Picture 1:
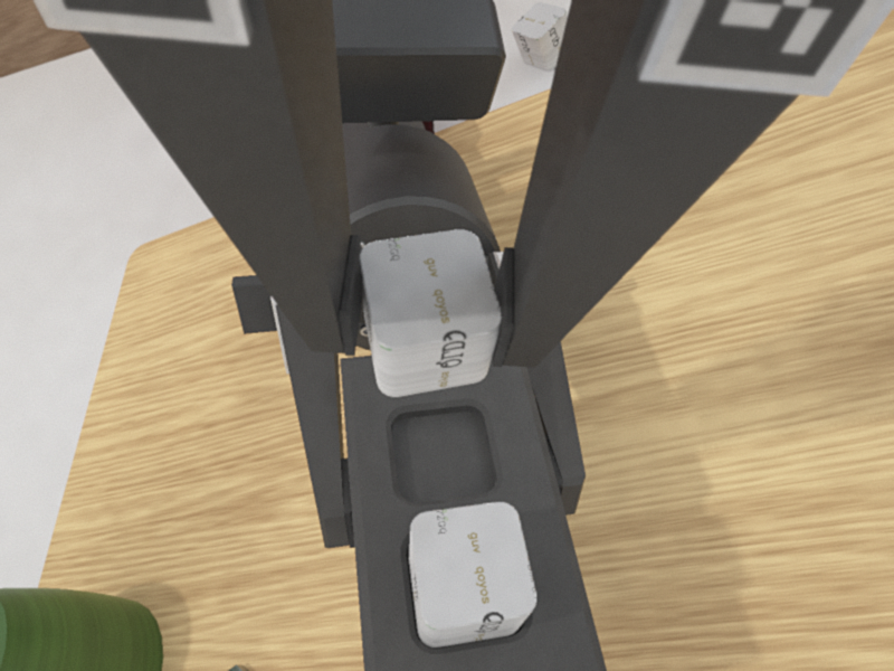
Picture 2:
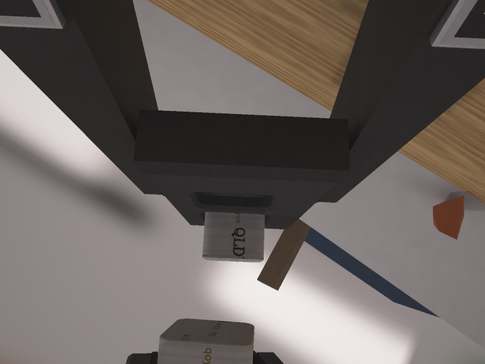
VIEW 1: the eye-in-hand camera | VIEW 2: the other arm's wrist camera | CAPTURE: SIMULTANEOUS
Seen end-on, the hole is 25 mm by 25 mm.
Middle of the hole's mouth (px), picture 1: x=443, y=449
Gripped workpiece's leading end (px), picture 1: x=425, y=340
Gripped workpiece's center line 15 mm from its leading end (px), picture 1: x=428, y=304
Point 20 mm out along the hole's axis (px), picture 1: x=448, y=413
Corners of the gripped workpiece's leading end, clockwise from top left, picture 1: x=361, y=302, x=465, y=286, x=492, y=380, x=380, y=400
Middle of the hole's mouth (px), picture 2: x=234, y=202
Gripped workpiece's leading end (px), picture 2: x=210, y=329
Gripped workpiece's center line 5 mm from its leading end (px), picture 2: x=209, y=349
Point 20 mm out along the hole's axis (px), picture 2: x=231, y=265
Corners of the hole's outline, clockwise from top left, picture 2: x=191, y=192, x=277, y=196, x=269, y=211, x=200, y=208
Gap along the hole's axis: 38 mm
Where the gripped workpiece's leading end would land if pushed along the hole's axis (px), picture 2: x=219, y=196
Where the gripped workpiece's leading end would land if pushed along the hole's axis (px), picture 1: x=420, y=420
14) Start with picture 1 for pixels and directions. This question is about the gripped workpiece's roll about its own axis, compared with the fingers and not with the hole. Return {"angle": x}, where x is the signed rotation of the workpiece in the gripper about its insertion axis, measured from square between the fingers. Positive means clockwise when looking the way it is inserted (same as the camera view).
{"angle": -16}
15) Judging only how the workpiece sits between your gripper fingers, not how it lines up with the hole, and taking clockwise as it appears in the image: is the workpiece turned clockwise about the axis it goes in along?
No
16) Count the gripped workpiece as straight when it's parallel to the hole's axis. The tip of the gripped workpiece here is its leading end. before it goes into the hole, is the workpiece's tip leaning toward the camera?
no
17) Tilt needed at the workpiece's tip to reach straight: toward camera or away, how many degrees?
Toward, 6°
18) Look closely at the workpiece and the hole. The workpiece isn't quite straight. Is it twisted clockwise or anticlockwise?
anticlockwise
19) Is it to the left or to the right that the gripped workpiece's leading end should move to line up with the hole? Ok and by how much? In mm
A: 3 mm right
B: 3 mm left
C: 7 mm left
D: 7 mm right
D
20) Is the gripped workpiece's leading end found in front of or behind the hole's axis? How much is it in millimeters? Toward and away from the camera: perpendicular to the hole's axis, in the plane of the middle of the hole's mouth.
8 mm behind
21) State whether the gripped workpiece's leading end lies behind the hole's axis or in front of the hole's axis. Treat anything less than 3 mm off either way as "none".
Behind
